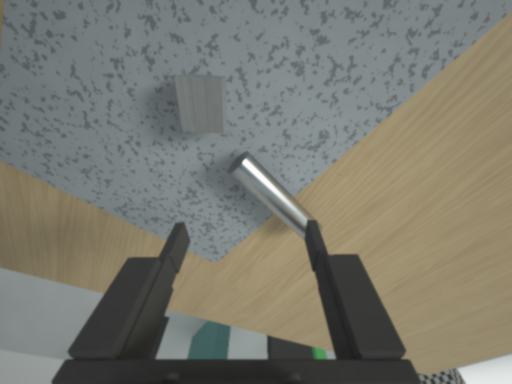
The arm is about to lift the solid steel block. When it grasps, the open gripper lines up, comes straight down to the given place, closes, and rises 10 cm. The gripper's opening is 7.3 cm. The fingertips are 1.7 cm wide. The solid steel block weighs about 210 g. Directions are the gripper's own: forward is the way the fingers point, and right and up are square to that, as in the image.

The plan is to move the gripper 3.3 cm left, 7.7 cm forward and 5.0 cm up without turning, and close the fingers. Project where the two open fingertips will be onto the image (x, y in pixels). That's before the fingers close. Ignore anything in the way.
[161, 118] and [252, 115]

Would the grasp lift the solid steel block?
Yes

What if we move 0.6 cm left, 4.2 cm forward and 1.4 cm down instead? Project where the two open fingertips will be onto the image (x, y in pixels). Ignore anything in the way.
[199, 206] and [286, 204]

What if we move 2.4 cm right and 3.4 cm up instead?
[217, 184] and [359, 180]
